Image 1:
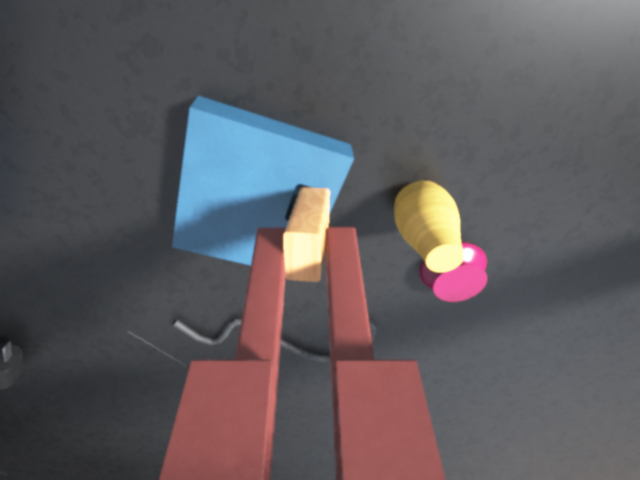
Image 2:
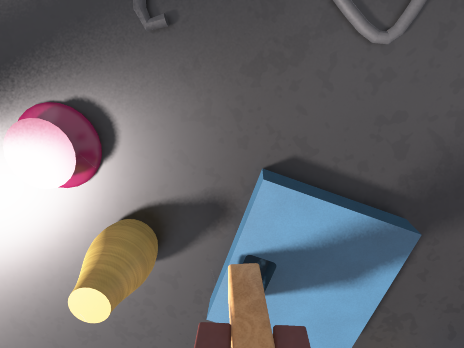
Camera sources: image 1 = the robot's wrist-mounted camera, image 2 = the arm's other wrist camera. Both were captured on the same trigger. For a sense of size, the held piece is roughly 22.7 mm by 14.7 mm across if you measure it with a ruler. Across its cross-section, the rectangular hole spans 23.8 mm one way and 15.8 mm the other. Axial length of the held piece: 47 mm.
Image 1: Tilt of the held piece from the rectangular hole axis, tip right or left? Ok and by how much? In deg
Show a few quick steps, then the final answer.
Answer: Tip at [314, 208]
30 mm back along its center line: [307, 237]
If it were straight, that would be at [316, 246]
The difference has a component of 8.3 px left
At about 2.24 px/mm, that's 8.3 / 2.24 = 3.7 mm
Its rear end leans asin(3.7 / 30) = 7° that way, so its tip points right
Answer: right, 7 degrees
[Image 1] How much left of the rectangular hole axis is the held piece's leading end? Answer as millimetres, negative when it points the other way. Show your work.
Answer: Tip at [314, 208], rectangular hole at [304, 206]
Gap along the axis ≈ 2.7 mm
Pushed straight in, it lands at [314, 205]
Its miss has a component of 9.9 px right
Scale that way ≈ 1.92 px/mm
Offset = 9.9 / 1.92 = 5.2 mm
Answer: -5.2
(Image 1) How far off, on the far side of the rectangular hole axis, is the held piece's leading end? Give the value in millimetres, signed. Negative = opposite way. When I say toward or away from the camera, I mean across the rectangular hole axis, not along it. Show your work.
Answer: Image 1: tip at [314, 208], rectangular hole at [304, 206]
Image 2: tip at [243, 281], rectangular hole at [253, 278]
Let g be the gap along the axis, d the offset away from image 1's camera, and s the offset to the right in image 1
s ≈ 5.1 mm
In image 1 it looks 1.3 mm out along the axis: 0.55 g + 0.83 d - 0.02 s = 1.3
In image 2 it looks 1.6 mm out along the axis: 0.6 g - 0.8 d - 0.01 s = 1.6
Solving: g = 2.7 mm, d = -0.1 mm
Answer: -0.1
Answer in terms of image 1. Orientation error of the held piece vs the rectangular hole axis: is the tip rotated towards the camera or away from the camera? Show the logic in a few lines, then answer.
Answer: If it were straight, the held piece would be seen about 34° from end-on
It's seen about 26° from end-on
Its rear end leans 34 - 26 = 8° towards the camera, so its tip points away from the camera
Answer: away
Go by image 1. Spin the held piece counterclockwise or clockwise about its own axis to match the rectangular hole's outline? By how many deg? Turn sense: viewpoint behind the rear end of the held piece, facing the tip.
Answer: clockwise, 19 degrees
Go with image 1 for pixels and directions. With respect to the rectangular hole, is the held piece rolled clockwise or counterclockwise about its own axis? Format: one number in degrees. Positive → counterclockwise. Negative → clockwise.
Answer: 19
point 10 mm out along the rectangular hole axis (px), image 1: [304, 217]
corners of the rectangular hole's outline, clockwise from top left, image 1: [296, 182], [326, 191], [311, 227], [283, 219]
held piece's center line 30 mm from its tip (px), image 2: [250, 338]
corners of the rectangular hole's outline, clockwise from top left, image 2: [247, 253], [277, 263], [260, 301], [230, 292]
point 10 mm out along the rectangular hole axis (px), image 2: [253, 291]
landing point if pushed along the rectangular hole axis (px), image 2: [243, 278]
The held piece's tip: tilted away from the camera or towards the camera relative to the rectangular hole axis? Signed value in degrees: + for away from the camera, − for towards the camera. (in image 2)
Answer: -9
